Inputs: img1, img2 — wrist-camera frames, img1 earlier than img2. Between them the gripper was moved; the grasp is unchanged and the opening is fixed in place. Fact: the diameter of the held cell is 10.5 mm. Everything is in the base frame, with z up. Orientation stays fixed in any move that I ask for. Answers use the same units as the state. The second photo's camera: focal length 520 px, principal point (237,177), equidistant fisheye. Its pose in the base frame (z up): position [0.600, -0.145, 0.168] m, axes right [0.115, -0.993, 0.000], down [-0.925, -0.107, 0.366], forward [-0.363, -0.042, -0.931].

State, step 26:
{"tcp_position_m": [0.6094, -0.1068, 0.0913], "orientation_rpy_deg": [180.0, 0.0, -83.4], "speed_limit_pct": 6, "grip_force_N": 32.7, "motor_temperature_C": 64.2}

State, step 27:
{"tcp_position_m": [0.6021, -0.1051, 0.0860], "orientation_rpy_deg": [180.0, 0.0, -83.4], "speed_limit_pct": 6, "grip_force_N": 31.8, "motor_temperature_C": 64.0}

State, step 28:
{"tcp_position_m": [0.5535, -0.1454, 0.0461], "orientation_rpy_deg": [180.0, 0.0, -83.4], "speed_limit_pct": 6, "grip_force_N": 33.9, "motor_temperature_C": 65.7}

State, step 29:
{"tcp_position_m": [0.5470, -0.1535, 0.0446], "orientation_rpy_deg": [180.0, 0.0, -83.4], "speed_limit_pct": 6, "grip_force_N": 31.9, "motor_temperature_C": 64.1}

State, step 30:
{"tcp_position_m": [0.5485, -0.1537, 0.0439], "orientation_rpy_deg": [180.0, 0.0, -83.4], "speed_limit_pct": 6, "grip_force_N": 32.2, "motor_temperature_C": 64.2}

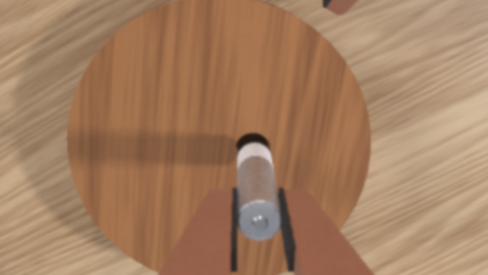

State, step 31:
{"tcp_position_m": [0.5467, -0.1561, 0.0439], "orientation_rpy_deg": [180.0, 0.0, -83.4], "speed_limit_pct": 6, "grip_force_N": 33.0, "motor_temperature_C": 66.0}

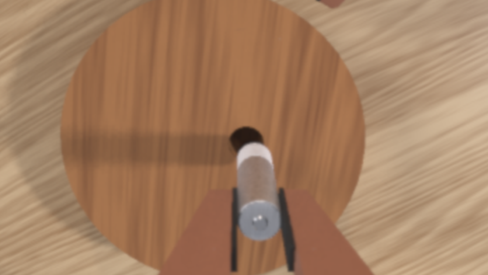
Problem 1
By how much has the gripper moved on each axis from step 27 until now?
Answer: [-0.0554, -0.0510, -0.0421]
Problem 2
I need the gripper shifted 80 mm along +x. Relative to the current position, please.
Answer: [0.0800, 0.0000, 0.0000]
